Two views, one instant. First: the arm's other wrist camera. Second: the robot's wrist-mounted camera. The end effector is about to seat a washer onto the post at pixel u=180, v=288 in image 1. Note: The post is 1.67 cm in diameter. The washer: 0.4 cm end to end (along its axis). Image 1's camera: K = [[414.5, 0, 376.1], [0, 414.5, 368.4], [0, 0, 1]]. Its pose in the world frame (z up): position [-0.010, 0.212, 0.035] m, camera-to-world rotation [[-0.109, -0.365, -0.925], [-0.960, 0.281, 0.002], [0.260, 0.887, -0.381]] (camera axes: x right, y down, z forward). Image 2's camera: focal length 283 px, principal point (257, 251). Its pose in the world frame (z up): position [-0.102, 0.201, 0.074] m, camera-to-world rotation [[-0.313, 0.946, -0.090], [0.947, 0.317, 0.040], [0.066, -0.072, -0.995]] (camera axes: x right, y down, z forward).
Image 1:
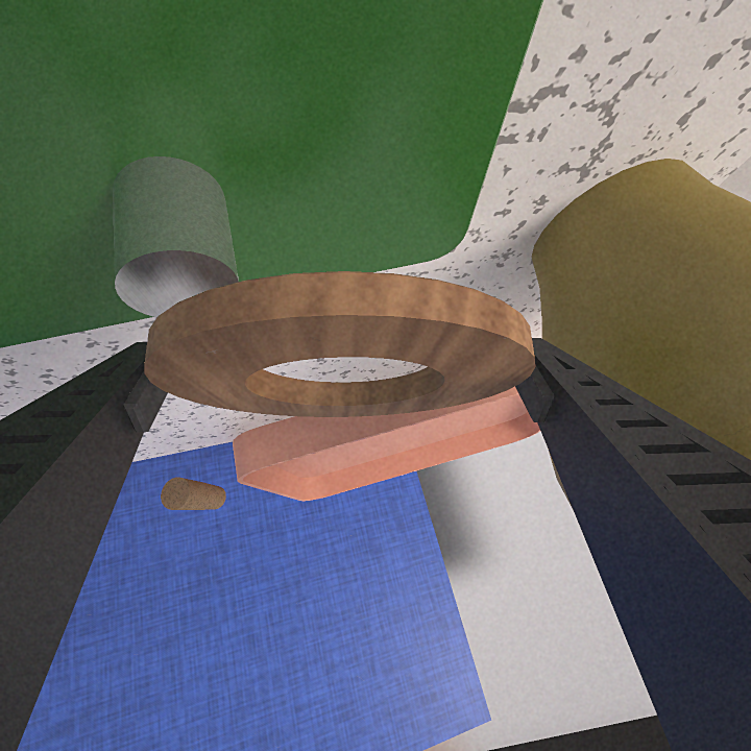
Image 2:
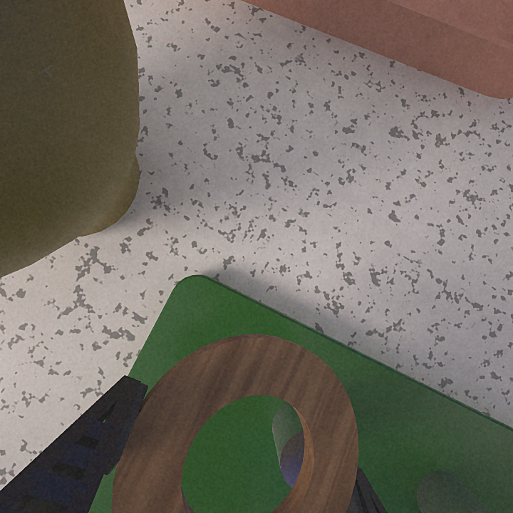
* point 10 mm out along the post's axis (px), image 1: (186, 347)
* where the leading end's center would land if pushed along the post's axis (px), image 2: (244, 417)
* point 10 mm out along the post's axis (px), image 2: (320, 489)
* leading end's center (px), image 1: (346, 358)
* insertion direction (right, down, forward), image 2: [-0.07, 0.07, 1.00]
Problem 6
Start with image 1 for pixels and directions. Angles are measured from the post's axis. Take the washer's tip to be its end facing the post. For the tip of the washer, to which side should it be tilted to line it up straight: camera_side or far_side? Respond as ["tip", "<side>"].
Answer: ["tip", "far_side"]
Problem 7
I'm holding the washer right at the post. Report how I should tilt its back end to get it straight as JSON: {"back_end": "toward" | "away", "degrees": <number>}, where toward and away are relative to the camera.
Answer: {"back_end": "toward", "degrees": 9}
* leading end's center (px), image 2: (246, 455)
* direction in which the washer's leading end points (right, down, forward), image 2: [-0.32, 0.09, 0.94]
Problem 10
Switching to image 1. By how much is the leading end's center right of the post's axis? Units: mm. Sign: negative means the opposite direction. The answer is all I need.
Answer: 22
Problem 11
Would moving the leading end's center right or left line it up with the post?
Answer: left
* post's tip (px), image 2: (310, 461)
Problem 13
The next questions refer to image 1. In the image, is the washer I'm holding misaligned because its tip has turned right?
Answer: Yes
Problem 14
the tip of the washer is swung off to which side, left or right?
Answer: right
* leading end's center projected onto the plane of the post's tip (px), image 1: (323, 272)
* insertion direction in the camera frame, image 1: [-0.26, -0.89, 0.38]
